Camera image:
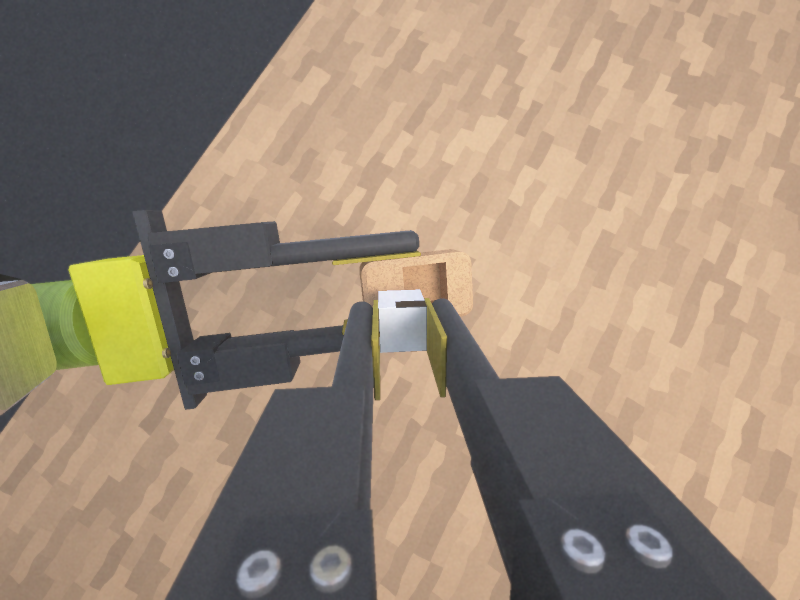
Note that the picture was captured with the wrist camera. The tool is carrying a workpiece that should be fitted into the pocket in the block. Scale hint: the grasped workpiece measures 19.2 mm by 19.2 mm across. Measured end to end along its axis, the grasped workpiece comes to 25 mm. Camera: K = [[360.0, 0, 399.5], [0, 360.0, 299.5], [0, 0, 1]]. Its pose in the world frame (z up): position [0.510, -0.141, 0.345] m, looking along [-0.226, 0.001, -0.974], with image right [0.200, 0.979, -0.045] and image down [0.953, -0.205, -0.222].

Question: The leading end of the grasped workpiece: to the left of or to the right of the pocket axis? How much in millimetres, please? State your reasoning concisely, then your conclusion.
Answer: Leading end at (399, 309), pocket at (425, 286)
Gap along the axis ≈ 5.4 mm
Pushed straight in, it lands at (397, 307)
Its miss has a component of 28.1 px left
Scale that way ≈ 2.03 px/mm
Offset = 28.1 / 2.03 = 13.8 mm
=> Left, 13.8 mm

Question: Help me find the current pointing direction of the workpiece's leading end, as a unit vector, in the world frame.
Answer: [-0.50, 0.01, -0.86]

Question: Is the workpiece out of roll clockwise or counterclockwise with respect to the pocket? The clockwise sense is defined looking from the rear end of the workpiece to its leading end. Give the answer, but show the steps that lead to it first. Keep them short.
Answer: Across its leading end, its midline runs from (379, 310) to (420, 309)
Matched to the pocket, that would run from (379, 312) to (420, 307)
So it's rolled about 4° clockwise
=> Clockwise

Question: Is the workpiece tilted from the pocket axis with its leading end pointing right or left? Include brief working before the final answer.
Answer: Leading end at (399, 309)
20 mm back along its center line: (402, 325)
If it were straight, that would be at (408, 321)
The difference has a component of 5.8 px left
At about 2.37 px/mm, that's 5.8 / 2.37 = 2.4 mm
Its rear end leans asin(2.4 / 20) = 7° that way, so its leading end points right
=> Right

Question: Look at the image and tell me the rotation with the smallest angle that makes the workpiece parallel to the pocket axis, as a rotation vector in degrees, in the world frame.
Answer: [-7, -2, 4]

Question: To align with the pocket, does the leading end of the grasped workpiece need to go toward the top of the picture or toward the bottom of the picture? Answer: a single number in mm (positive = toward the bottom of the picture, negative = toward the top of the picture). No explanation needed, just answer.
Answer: -9.7

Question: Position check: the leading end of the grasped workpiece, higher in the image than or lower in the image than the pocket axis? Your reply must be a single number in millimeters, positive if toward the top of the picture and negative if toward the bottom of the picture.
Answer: -9.7

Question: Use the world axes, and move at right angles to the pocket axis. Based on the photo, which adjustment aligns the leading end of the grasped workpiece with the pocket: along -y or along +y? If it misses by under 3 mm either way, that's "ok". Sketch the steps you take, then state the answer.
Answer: Move right ≈ 13.9 mm, along [0.12, 0.97, -0.20]
Move toward the bottom of the picture ≈ -9.7 mm, along [0.88, -0.20, -0.43]
y: 13.9 × 0.97 + -9.7 × -0.2 = 15.4 mm
=> +y

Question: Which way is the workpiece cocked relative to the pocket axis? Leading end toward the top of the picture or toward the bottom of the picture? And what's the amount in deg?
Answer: Up, 4 deg

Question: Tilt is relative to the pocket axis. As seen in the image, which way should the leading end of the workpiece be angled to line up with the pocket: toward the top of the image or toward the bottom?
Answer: bottom

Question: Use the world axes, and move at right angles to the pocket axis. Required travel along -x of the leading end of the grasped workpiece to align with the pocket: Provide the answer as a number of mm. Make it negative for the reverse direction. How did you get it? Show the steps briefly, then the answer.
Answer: Move right ≈ 13.9 mm, along [0.12, 0.97, -0.20]
Move toward the bottom of the picture ≈ -9.7 mm, along [0.88, -0.20, -0.43]
x: 13.9 × 0.12 + -9.7 × 0.88 = -6.9 mm
=> +6.9
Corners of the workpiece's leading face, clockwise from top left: (378, 290), (420, 289), (420, 328), (379, 329)
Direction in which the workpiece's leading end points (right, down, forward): [-0.06, -0.29, 0.96]
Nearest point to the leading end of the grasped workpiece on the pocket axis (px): (428, 288)
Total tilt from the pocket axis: 8 deg
